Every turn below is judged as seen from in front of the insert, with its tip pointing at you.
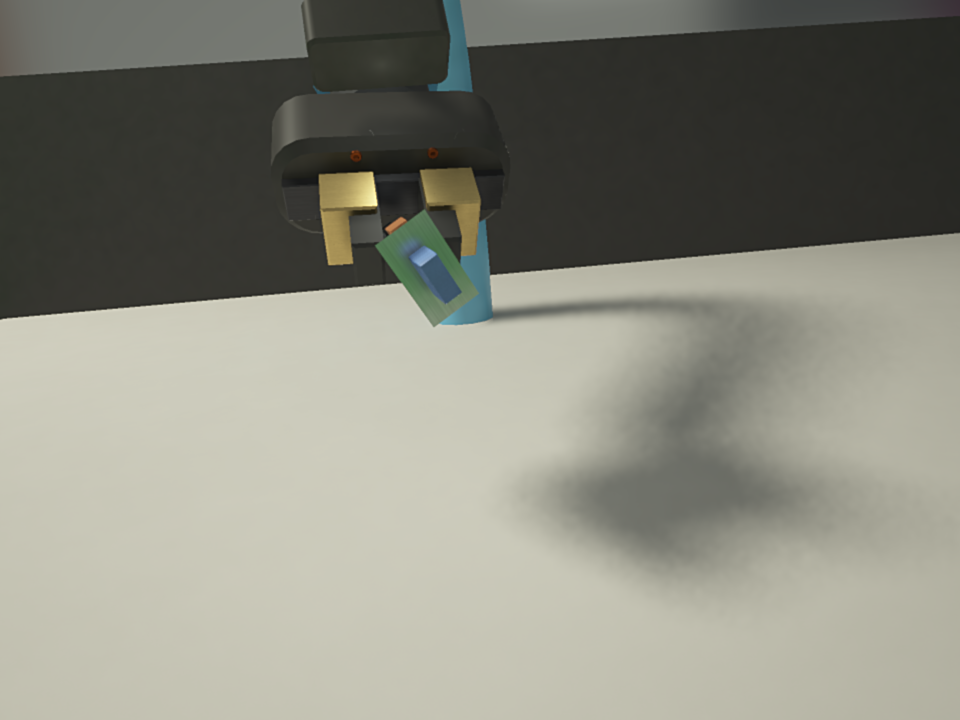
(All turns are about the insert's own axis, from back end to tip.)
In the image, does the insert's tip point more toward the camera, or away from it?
Toward
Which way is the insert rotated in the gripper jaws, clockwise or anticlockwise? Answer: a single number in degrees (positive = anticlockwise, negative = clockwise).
31
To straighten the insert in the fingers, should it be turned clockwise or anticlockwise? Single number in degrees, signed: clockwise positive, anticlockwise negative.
31
